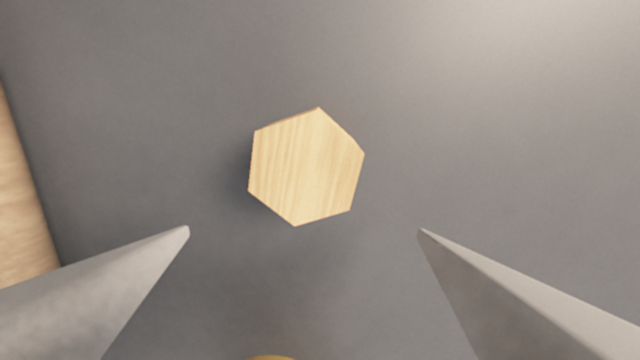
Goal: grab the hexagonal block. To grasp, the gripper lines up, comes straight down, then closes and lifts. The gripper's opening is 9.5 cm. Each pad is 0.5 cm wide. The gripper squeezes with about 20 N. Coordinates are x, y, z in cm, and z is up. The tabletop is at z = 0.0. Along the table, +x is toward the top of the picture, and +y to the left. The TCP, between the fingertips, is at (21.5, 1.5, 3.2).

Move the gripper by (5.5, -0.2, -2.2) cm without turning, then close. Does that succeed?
No.

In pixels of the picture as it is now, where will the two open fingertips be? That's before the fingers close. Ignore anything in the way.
(196, 90) and (418, 92)

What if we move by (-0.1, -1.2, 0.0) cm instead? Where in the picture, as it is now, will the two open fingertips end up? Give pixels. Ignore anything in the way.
(218, 231) and (446, 235)

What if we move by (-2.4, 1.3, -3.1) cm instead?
(204, 237) and (368, 240)
